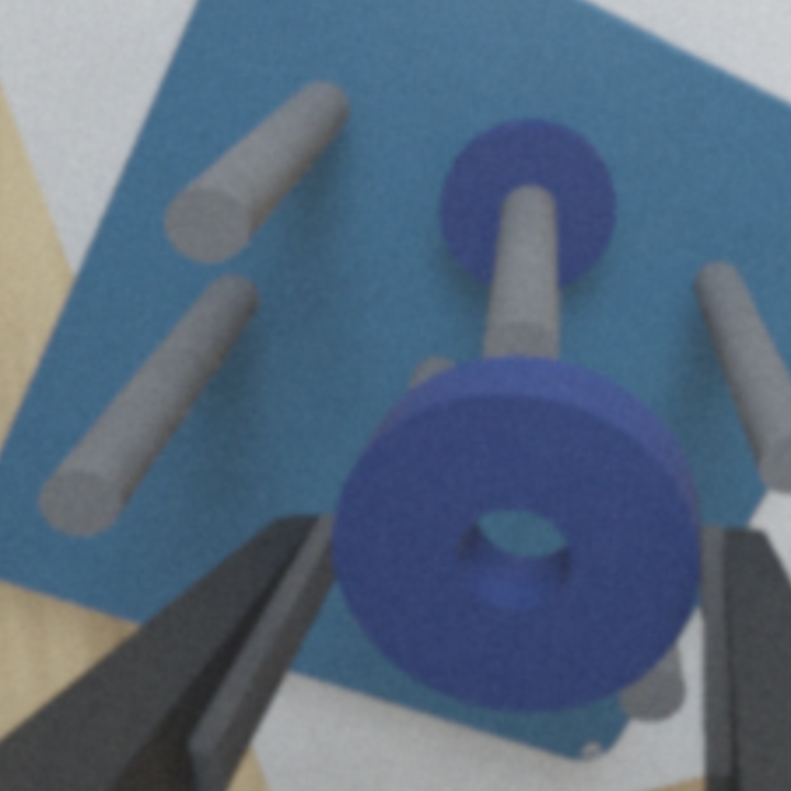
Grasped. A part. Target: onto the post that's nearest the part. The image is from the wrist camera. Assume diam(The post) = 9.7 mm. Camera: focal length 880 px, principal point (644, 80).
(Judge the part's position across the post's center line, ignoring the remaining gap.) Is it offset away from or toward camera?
Toward
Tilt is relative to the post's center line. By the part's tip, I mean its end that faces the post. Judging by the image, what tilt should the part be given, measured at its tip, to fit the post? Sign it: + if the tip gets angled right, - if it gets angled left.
-9°
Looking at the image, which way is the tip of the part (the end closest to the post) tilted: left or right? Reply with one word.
right
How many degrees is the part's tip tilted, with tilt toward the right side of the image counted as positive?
9°
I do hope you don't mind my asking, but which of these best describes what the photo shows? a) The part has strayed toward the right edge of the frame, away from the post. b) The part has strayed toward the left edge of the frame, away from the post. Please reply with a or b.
a
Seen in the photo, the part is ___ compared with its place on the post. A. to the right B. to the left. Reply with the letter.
A
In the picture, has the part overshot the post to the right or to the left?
It has overshot to the right.
